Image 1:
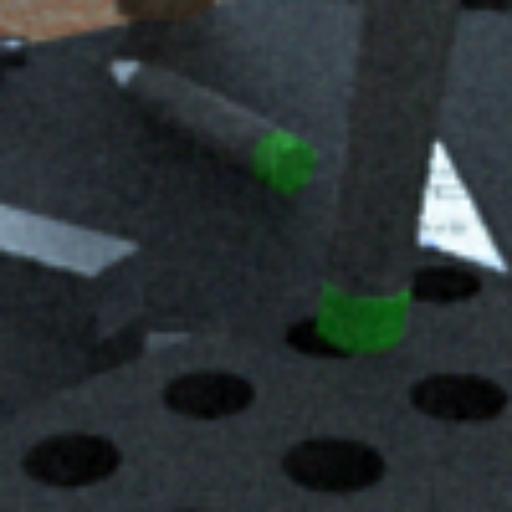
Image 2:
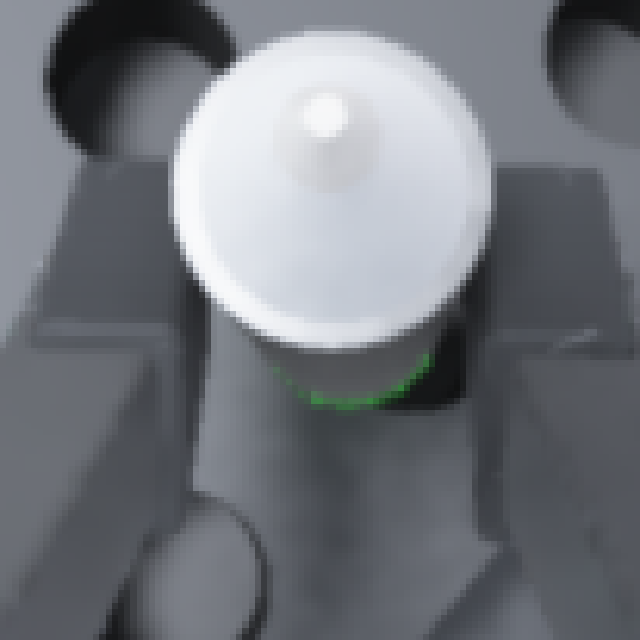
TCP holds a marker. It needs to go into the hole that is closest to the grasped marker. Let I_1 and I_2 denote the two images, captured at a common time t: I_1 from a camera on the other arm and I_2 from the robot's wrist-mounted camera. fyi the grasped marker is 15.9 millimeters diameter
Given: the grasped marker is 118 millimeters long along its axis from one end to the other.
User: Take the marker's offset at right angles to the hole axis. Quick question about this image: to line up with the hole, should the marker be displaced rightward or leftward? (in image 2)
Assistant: It should be displaced rightward.

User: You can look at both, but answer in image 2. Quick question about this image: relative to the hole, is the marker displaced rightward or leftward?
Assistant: It's displaced leftward.

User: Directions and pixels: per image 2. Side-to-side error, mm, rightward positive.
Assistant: -5.5 mm

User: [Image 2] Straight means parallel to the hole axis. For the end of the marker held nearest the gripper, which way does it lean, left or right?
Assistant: left
